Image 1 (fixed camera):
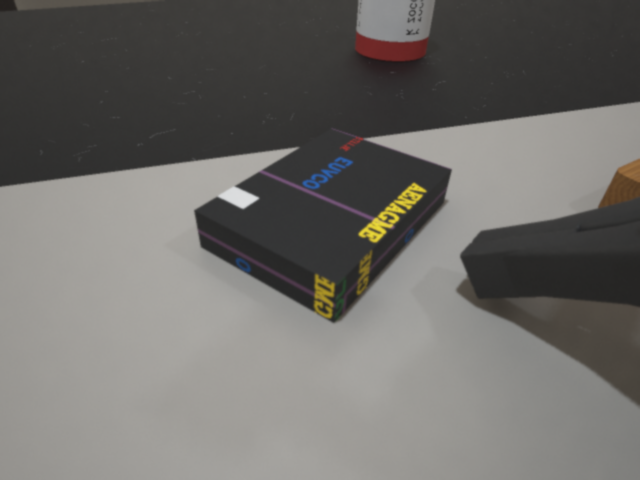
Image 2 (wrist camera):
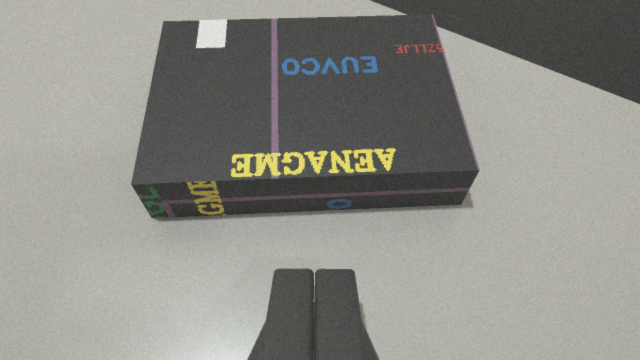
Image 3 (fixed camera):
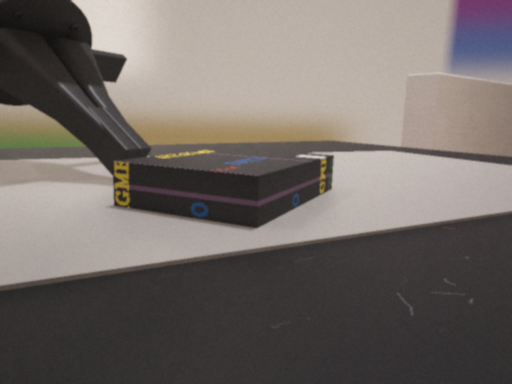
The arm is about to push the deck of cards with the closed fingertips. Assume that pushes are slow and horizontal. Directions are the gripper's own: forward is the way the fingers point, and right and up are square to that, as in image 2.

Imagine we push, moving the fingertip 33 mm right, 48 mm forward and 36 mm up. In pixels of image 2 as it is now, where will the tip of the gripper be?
(422, 111)

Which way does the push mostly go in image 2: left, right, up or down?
up

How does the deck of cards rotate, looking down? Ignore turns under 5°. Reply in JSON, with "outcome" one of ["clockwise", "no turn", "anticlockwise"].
{"outcome": "anticlockwise"}
